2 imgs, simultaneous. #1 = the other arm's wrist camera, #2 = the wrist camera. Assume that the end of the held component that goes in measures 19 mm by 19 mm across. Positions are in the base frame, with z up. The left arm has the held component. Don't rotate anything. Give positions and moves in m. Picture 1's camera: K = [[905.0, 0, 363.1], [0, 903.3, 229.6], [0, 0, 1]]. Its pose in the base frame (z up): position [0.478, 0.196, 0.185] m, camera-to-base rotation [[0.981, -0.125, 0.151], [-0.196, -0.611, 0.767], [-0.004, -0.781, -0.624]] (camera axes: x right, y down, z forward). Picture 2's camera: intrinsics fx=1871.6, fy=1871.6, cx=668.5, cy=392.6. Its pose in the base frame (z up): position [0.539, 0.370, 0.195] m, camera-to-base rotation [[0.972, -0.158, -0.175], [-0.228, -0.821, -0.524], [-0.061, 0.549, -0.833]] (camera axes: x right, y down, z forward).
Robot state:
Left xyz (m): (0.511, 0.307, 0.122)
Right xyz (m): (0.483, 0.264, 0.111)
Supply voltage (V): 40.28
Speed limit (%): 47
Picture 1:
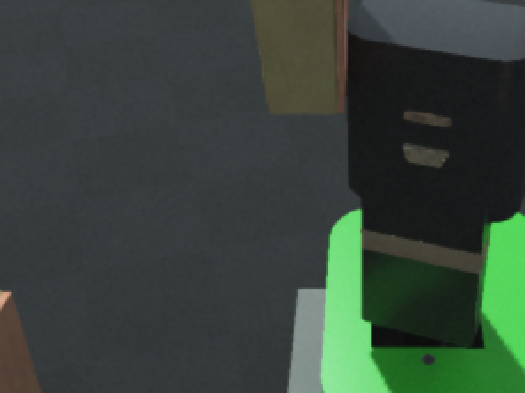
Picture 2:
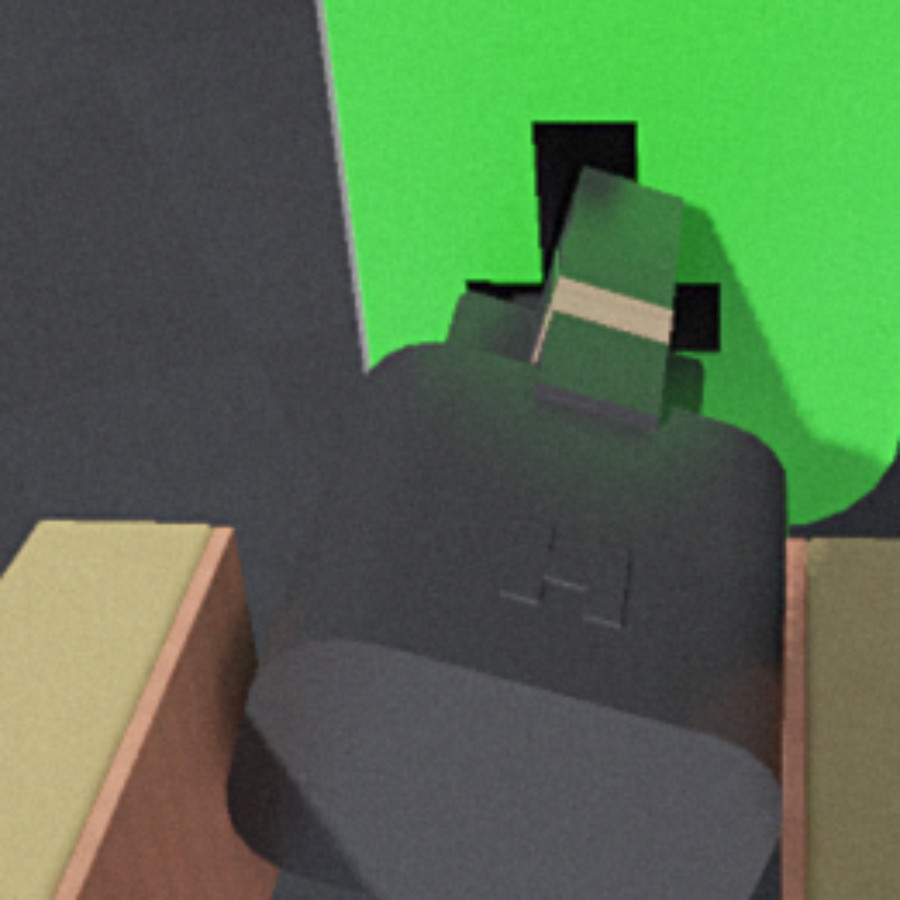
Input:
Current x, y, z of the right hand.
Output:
(0.483, 0.264, 0.111)
